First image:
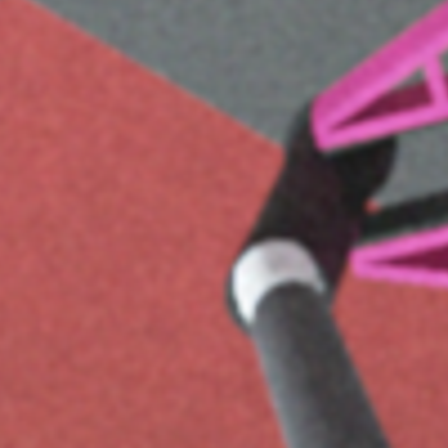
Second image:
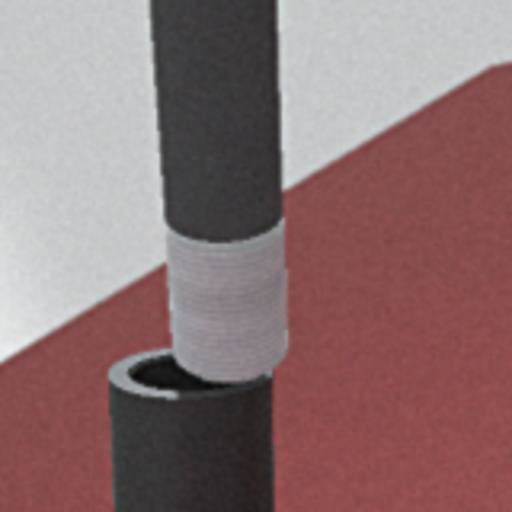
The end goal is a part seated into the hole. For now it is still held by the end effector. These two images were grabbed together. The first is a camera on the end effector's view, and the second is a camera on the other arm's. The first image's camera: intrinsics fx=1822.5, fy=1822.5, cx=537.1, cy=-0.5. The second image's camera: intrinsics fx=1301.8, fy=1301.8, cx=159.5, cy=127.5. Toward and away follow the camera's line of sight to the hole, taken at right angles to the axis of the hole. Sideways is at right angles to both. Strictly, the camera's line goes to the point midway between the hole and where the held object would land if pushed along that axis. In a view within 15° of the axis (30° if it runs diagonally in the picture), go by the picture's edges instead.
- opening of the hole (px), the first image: x=278, y=296
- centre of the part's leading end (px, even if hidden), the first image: x=274, y=275
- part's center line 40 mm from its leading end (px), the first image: x=331, y=429
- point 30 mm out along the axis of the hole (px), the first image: x=223, y=426
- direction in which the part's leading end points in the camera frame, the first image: [-0.27, -0.21, 0.94]
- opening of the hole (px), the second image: x=190, y=371
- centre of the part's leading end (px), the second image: x=230, y=357
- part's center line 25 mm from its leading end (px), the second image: x=215, y=52
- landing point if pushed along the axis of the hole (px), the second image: x=231, y=372
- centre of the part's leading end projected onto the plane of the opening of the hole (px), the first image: x=276, y=270

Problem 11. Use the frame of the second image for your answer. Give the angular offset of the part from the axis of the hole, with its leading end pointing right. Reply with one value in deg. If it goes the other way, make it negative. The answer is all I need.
+1

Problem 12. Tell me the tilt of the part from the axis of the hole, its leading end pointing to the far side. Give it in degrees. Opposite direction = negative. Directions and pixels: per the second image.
+18

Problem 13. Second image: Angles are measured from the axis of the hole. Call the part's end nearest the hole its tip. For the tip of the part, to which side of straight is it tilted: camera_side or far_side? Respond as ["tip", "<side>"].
["tip", "far_side"]
